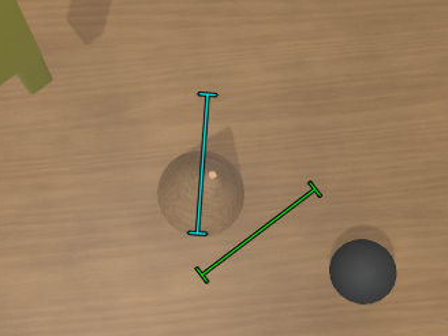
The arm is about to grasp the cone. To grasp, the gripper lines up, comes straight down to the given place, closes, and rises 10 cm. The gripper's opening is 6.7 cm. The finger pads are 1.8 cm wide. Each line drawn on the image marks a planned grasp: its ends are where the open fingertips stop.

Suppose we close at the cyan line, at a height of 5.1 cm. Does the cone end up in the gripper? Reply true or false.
true
